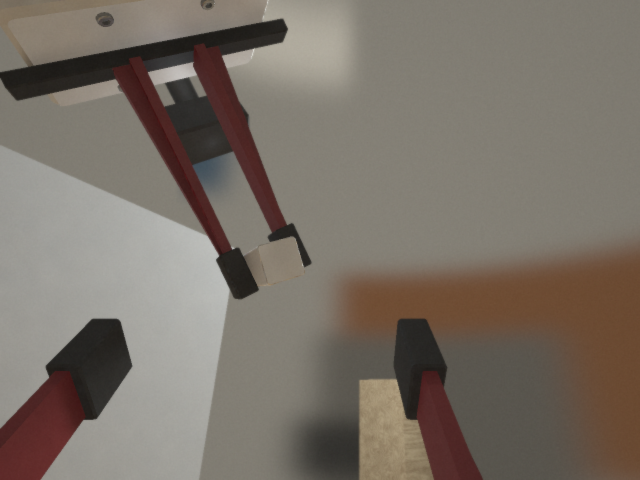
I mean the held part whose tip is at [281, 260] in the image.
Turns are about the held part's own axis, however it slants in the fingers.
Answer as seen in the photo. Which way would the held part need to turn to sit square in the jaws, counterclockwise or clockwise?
counterclockwise
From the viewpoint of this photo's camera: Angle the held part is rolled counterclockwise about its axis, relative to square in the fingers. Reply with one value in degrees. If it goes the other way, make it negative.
-9
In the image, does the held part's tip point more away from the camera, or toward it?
toward
